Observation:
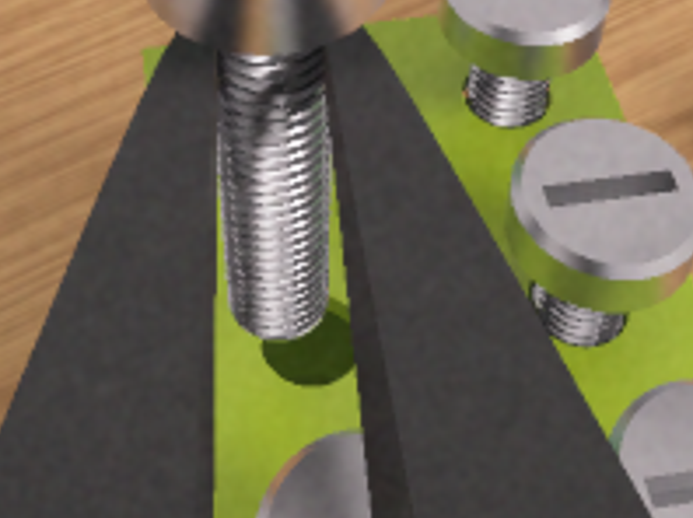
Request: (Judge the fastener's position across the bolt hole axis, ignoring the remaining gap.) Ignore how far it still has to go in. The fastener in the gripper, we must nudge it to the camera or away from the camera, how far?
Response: Away from the camera, 4 mm.
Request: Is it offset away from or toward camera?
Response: Toward
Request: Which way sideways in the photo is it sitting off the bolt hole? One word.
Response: left
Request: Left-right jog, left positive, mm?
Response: -5 mm
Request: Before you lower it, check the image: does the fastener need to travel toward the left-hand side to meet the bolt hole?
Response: No
